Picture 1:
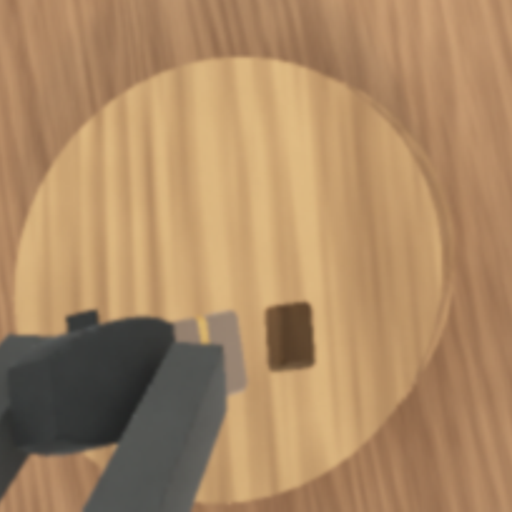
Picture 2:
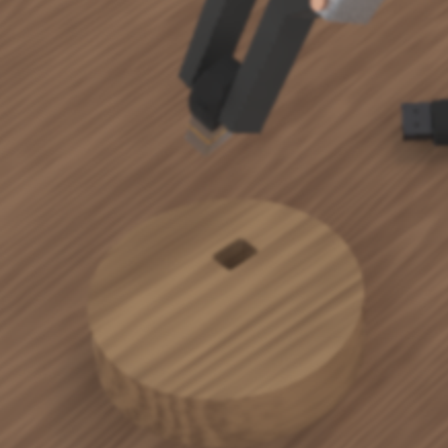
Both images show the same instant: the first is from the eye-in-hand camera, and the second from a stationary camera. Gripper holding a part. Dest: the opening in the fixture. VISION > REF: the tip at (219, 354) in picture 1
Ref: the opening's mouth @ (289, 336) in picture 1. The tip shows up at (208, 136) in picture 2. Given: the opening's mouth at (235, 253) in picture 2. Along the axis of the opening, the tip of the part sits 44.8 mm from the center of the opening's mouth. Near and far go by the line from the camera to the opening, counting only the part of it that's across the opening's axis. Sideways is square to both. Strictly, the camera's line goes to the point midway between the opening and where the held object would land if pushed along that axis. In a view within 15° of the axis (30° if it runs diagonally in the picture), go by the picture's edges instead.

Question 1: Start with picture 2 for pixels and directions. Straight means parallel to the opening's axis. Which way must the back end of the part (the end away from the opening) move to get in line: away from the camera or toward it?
Away from the camera
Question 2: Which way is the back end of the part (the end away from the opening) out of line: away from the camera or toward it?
Toward it
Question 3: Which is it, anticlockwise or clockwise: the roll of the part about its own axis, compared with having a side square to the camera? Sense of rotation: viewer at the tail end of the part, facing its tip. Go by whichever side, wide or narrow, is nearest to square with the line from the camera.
Clockwise
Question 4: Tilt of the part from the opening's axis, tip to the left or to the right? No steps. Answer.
Left
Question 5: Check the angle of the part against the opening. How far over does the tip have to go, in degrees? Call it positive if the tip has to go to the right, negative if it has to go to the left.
+11°
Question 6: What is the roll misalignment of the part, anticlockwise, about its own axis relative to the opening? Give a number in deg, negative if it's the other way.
7
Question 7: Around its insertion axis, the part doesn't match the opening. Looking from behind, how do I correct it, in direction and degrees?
Clockwise by 7°
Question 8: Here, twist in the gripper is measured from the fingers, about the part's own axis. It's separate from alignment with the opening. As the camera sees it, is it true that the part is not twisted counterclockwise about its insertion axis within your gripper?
No
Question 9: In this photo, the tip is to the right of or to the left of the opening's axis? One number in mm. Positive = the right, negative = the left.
-4
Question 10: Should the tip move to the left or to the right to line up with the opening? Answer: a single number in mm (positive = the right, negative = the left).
4
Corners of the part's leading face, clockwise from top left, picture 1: (192, 321), (236, 309), (248, 388), (202, 398)
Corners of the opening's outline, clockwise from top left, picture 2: (210, 256), (240, 236), (260, 251), (229, 271)
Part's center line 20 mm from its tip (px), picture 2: (219, 96)
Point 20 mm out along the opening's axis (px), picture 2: (229, 201)
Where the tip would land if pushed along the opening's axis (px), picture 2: (221, 256)
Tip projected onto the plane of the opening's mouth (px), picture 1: (299, 315)
